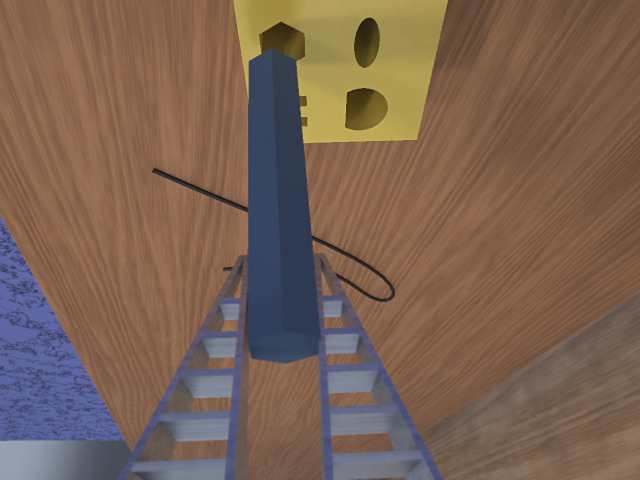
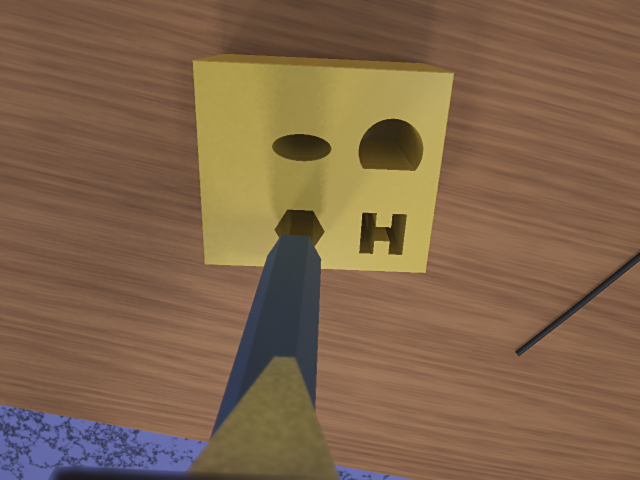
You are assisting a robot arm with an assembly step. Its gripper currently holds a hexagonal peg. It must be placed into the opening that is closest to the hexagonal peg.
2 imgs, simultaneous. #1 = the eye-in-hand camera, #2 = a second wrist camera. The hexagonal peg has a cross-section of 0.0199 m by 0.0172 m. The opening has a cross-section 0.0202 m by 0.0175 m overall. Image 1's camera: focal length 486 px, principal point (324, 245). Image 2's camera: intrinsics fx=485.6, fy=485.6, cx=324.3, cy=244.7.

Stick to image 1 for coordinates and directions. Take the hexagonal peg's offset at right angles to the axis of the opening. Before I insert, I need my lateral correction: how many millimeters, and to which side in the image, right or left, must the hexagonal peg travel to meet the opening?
3.5 mm, right
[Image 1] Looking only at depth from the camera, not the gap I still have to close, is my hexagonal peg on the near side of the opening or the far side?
It's on the near side.
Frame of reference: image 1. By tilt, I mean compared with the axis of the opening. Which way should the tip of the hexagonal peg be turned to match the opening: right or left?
Right
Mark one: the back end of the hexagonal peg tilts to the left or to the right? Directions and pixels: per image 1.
right
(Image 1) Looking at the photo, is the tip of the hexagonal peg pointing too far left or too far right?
It's pointing too far left.
